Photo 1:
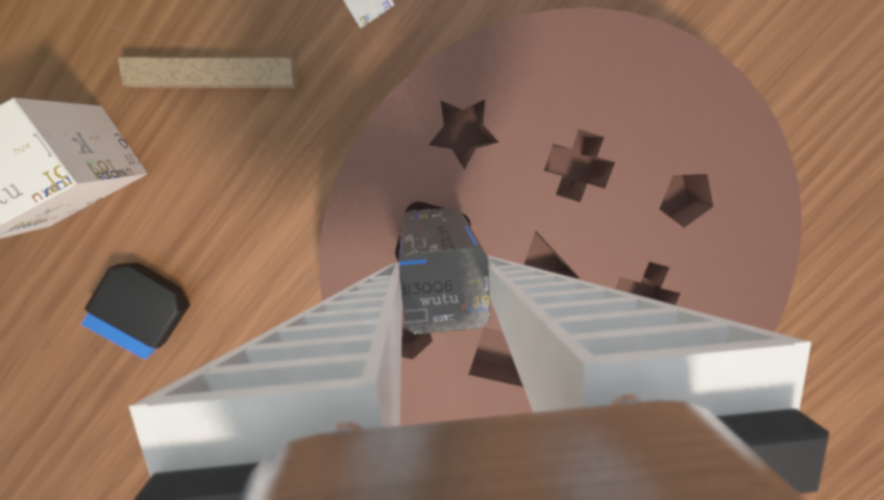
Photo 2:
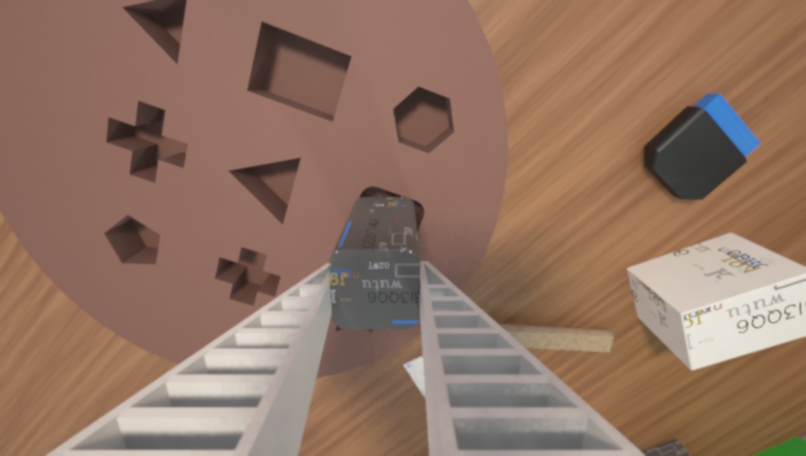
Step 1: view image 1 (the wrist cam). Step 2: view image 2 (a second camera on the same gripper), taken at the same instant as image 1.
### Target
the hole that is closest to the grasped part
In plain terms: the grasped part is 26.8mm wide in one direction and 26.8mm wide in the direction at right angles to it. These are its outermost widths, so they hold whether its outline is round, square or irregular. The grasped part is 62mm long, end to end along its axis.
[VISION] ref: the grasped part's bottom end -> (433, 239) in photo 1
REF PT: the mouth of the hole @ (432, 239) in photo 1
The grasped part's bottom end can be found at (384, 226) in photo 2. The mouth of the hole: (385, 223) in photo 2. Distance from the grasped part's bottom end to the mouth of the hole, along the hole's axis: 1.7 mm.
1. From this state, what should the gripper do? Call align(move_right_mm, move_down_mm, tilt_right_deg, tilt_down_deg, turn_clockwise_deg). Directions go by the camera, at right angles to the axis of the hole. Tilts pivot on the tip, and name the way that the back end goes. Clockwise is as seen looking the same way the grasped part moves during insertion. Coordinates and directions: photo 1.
align(-0.4, 0.5, 0, -2, 20)
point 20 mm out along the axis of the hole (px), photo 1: (435, 250)
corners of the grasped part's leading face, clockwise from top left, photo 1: (400, 211), (462, 206), (465, 265), (406, 270)
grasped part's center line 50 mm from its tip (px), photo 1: (442, 278)
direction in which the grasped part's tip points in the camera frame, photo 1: [-0.07, -0.29, 0.95]
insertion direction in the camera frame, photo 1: [-0.06, -0.26, 0.96]
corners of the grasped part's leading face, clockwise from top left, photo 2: (353, 196), (414, 197), (414, 253), (355, 253)
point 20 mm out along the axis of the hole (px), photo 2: (383, 240)
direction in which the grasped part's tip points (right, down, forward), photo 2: [0.01, -0.33, 0.94]
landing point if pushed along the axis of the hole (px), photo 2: (384, 224)
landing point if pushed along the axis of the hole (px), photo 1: (433, 238)
